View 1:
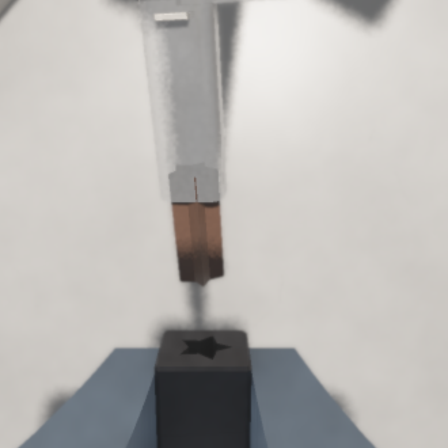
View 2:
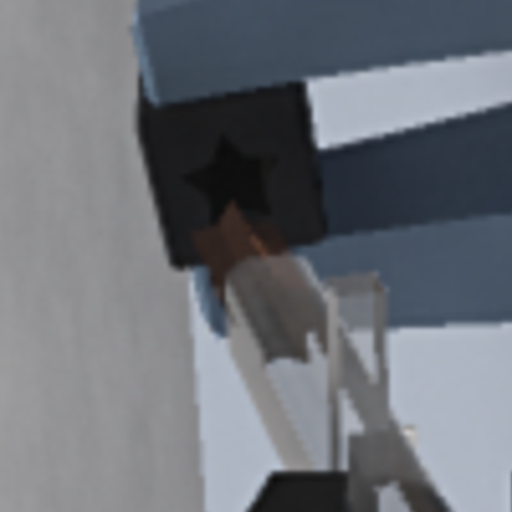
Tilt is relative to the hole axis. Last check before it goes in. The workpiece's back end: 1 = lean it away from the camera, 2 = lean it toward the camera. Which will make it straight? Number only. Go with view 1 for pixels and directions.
1
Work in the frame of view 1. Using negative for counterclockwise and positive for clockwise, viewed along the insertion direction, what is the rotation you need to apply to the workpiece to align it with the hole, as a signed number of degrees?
-10°
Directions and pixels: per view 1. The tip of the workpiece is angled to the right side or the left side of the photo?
It is angled to the right side.
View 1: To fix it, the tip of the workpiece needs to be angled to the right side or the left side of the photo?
It needs to be angled to the left side.
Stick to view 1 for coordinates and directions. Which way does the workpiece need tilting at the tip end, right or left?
Left
